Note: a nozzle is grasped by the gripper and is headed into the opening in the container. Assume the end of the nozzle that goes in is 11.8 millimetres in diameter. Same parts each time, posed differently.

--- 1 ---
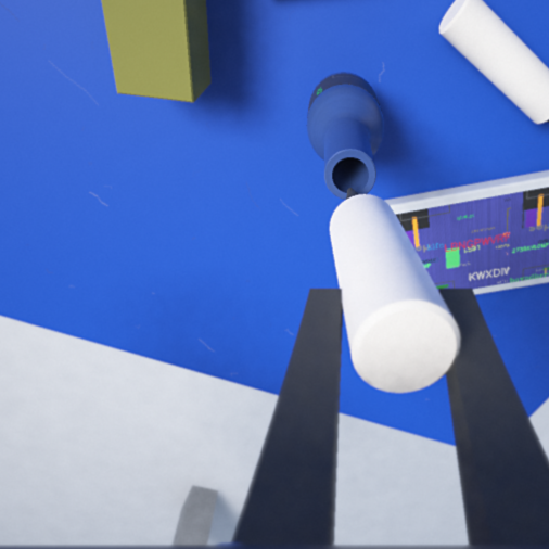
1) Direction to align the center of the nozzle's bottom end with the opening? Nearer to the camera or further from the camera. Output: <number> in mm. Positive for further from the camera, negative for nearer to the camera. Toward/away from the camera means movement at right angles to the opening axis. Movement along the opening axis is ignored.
-5.0

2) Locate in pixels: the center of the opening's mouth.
(350, 175)

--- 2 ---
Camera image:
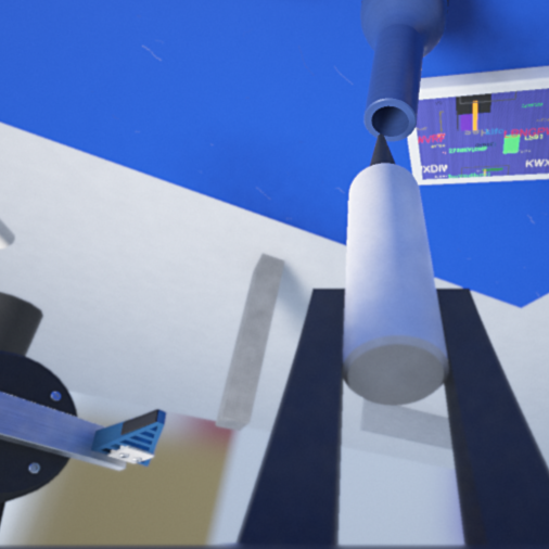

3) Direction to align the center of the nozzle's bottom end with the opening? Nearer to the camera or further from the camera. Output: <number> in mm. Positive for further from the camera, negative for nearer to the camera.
2.2

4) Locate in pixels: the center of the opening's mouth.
(390, 121)

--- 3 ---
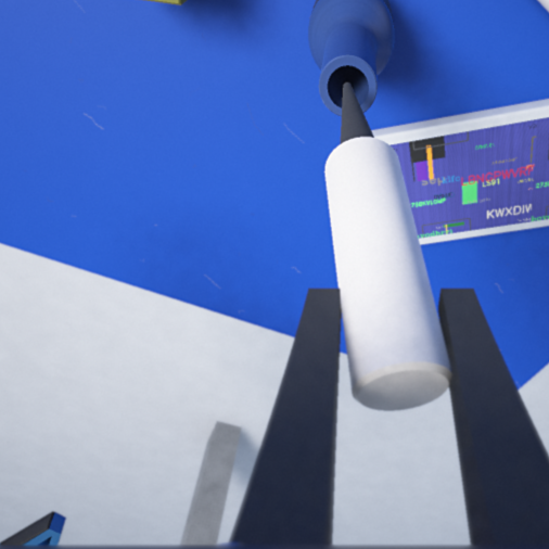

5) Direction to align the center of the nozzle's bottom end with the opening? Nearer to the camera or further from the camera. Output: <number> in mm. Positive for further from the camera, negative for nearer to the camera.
1.6

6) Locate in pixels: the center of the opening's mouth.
(348, 88)

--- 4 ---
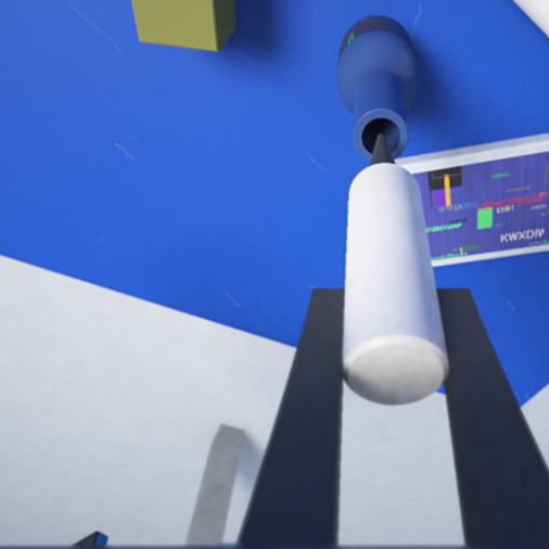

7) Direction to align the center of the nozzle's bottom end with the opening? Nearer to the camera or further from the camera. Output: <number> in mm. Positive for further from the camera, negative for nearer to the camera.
0.0

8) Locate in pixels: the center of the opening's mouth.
(380, 137)

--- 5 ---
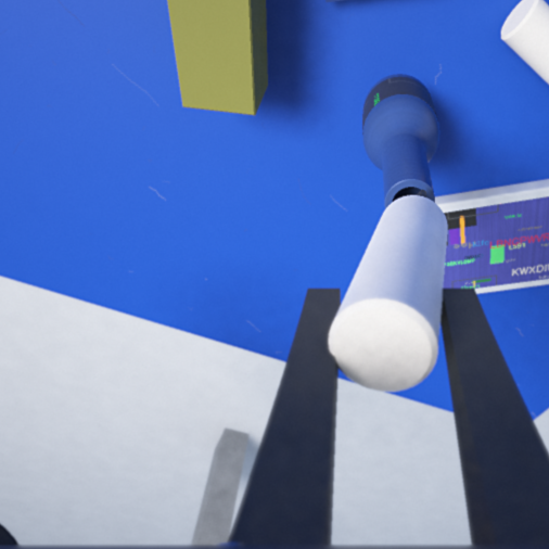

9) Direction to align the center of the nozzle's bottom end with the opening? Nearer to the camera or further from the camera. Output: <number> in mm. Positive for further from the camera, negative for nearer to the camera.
3.4

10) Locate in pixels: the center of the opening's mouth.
(409, 203)

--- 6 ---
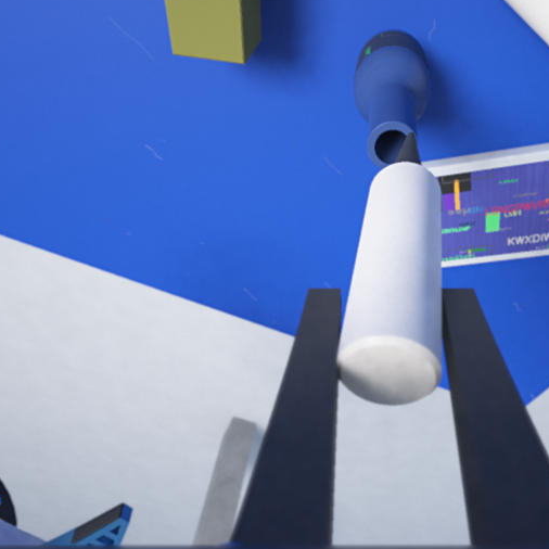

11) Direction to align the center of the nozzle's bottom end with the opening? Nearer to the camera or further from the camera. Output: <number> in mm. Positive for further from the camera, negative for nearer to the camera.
8.1

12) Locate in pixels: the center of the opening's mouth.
(392, 147)

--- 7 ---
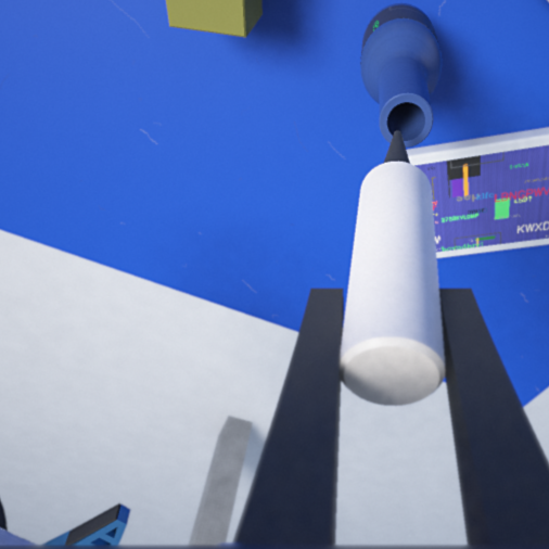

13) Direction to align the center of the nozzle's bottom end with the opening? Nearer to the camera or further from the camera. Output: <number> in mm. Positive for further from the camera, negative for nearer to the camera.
-0.8

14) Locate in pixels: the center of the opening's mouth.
(406, 122)
